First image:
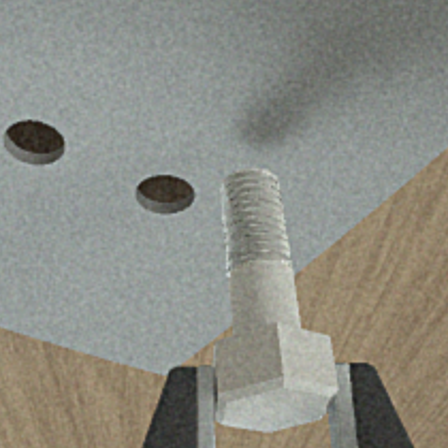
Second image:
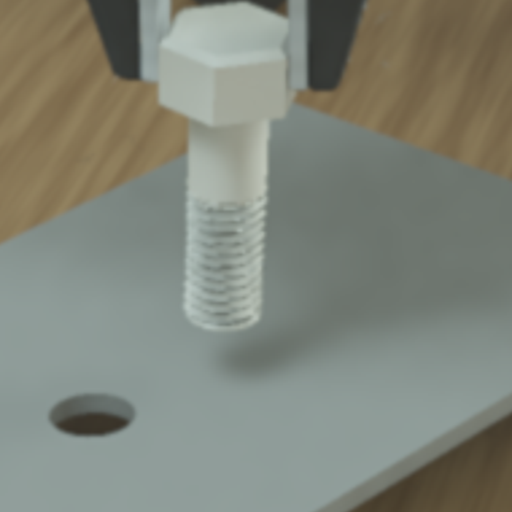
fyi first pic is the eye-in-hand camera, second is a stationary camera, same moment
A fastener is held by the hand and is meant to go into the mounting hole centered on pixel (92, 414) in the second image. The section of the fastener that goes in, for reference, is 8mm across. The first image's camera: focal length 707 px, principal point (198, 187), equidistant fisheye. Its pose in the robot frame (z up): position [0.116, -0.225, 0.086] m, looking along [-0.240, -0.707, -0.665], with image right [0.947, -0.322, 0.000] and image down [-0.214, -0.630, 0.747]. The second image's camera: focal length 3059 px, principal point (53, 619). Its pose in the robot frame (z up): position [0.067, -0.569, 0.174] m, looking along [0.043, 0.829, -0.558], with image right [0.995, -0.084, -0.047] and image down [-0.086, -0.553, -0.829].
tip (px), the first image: (249, 185)
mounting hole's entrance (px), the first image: (165, 195)
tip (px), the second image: (222, 313)
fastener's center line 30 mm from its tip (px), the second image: (230, 43)
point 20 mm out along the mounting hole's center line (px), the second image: (84, 238)
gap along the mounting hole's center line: 7.3 mm
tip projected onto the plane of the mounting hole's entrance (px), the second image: (224, 375)
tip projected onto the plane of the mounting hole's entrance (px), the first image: (247, 146)
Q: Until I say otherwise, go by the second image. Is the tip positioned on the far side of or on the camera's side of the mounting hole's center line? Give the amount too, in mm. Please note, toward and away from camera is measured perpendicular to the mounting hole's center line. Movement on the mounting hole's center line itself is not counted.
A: far side, 7.2 mm
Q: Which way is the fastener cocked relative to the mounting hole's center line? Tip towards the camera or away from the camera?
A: away
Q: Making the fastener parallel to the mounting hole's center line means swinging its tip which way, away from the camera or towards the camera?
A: towards
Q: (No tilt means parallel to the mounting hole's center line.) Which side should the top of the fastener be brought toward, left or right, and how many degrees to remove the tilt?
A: Left, 2°
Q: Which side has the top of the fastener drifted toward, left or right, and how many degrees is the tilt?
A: Right, 2°
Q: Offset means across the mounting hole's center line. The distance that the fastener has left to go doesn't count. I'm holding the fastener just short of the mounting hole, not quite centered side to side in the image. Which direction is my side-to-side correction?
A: Leftward.
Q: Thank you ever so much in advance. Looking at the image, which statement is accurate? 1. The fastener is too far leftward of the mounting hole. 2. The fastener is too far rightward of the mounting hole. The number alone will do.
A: 2
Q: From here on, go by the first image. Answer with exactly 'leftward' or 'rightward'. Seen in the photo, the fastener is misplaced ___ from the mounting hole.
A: rightward
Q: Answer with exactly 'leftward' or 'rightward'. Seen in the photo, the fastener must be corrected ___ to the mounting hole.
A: leftward
